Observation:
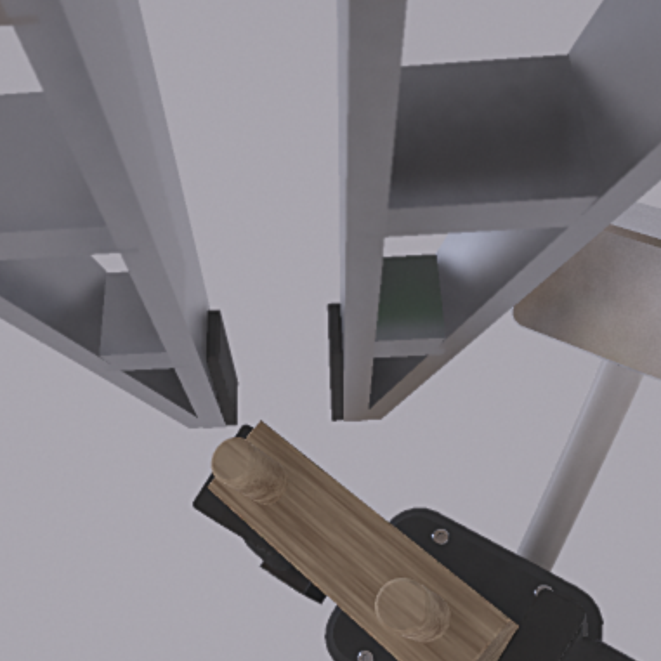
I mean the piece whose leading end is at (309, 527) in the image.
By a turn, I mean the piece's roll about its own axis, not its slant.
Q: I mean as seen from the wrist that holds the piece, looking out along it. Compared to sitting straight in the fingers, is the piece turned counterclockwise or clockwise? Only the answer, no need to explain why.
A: Counterclockwise
